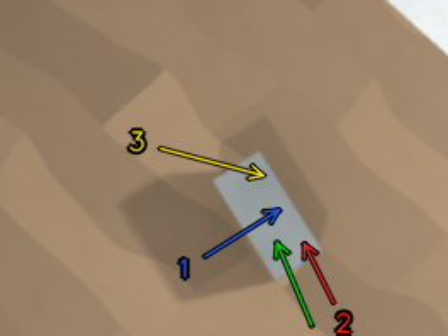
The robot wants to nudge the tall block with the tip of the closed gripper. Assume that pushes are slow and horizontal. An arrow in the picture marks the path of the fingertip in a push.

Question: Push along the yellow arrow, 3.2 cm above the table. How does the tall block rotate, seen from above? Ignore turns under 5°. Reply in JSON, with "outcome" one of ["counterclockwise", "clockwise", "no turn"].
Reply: {"outcome": "clockwise"}

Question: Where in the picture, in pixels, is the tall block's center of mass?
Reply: (268, 220)

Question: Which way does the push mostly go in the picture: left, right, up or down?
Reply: right

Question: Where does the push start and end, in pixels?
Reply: From (160, 148) to (263, 175)
